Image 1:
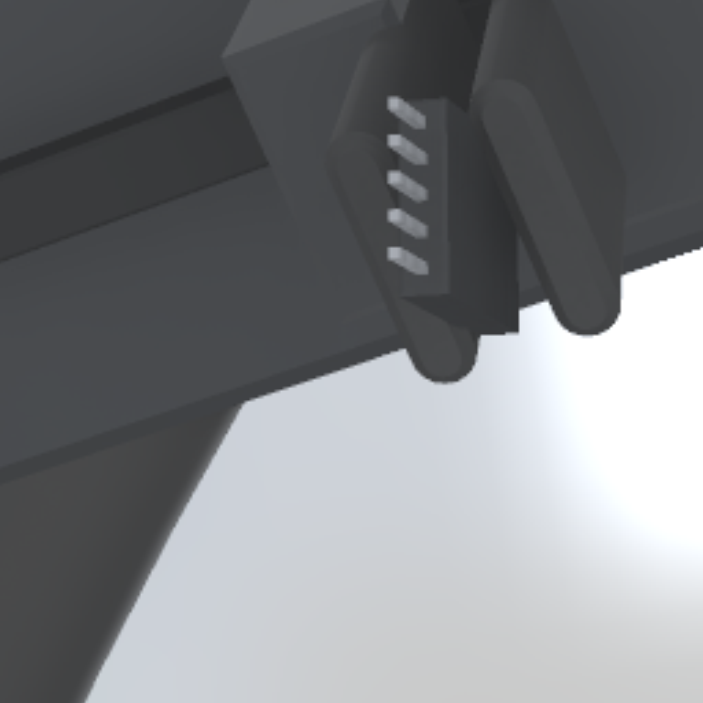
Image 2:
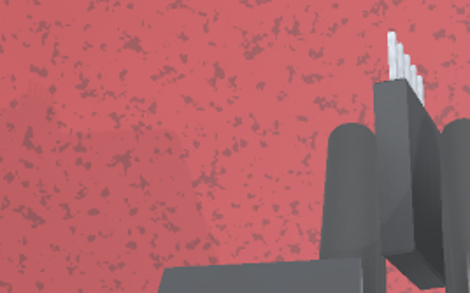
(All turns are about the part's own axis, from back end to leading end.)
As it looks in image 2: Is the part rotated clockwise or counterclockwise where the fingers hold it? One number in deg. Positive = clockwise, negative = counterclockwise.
-15

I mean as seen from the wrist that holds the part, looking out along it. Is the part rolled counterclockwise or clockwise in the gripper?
Counterclockwise

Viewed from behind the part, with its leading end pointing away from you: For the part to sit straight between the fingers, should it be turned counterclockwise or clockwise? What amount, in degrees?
15 deg clockwise

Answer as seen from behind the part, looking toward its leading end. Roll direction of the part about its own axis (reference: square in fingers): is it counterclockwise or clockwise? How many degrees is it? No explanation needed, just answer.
15 deg counterclockwise
